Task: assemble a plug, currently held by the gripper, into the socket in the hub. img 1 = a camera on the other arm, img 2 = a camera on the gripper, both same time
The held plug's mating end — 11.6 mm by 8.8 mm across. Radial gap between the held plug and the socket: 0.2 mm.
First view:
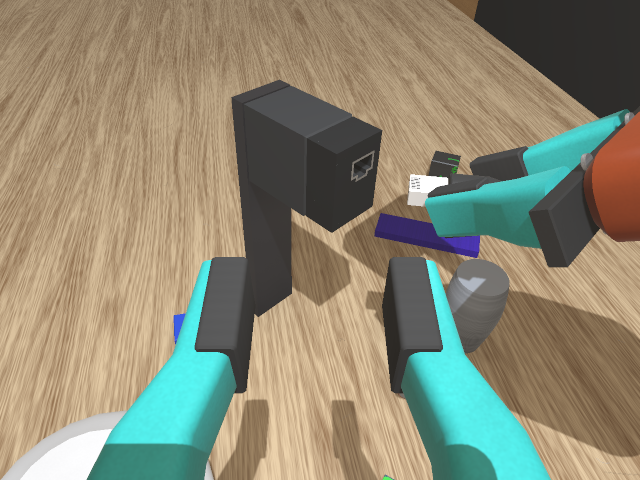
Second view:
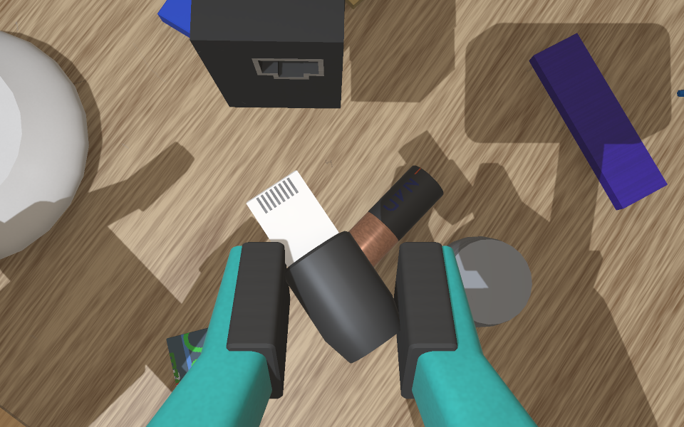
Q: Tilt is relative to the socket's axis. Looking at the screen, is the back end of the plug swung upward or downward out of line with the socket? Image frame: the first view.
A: upward
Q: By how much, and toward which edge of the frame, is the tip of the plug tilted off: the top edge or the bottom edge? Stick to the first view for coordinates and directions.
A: 22° toward the bottom edge
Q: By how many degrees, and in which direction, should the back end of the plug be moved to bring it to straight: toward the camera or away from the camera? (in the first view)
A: 27°, toward the camera
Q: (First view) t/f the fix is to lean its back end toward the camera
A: true
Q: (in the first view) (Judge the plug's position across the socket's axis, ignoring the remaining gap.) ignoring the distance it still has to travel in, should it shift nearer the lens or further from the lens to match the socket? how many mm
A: further from the lens, 3.3 mm
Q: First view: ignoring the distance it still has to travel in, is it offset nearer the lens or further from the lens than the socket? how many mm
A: nearer the lens, 3.3 mm
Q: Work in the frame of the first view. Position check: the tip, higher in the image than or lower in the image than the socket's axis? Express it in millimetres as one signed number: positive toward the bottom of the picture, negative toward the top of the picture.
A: -0.2
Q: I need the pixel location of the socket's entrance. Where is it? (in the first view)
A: (362,165)
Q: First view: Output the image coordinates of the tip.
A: (408,189)
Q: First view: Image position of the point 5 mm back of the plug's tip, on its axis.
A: (421,190)
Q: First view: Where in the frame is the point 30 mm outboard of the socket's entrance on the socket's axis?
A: (420,195)
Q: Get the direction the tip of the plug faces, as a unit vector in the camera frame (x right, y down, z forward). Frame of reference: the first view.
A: [-0.98, -0.11, 0.14]
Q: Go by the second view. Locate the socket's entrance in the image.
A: (289,67)
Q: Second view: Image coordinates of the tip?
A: (273,189)
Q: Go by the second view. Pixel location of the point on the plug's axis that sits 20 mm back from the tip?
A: (329,273)
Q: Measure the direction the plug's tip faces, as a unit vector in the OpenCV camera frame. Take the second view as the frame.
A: [-0.56, -0.82, 0.12]
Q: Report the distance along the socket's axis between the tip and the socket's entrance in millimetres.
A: 25.9 mm
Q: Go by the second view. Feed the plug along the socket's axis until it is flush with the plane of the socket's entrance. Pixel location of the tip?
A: (276,63)
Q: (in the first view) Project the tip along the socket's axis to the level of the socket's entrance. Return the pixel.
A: (359,163)
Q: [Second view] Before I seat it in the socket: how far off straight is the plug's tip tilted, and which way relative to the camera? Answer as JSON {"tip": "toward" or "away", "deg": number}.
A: {"tip": "away", "deg": 6}
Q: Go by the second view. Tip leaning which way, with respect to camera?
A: Away from the camera.
